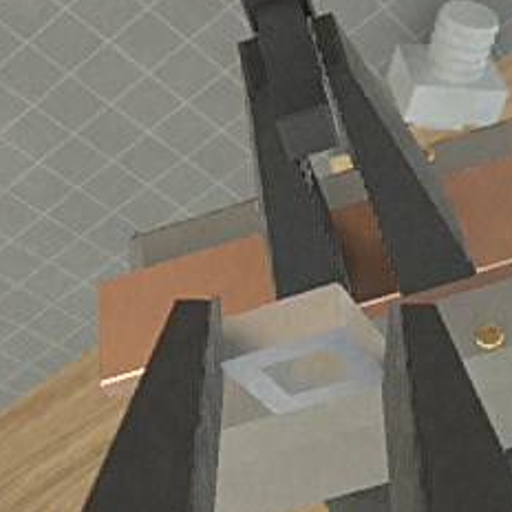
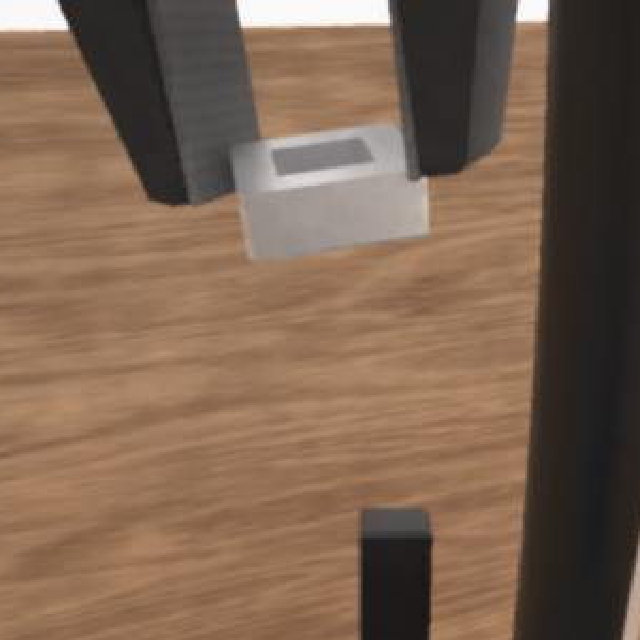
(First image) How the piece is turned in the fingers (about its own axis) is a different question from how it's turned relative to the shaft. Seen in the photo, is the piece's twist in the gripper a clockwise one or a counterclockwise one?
It's a counterclockwise twist.
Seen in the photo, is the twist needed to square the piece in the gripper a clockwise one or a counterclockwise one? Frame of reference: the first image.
It's a clockwise twist.
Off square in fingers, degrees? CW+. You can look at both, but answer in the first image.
-25°
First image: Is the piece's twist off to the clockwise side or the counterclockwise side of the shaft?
counterclockwise
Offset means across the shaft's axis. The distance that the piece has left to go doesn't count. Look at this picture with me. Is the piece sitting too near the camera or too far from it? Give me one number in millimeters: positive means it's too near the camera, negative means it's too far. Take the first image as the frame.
-5.4 mm
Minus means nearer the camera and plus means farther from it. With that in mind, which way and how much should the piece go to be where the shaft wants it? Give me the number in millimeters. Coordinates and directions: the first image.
-5.4 mm
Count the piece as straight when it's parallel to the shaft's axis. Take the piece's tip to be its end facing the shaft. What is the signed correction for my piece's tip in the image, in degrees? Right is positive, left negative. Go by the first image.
-3°
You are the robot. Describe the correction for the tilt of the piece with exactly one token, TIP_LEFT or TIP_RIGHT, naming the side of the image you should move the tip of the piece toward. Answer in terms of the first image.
TIP_LEFT
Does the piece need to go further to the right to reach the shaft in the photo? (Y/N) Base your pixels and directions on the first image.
Y
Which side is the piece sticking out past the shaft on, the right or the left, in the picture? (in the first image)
left
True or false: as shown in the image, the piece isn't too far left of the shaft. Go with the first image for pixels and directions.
False
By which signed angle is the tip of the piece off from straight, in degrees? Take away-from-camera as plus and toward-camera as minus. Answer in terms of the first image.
-15°
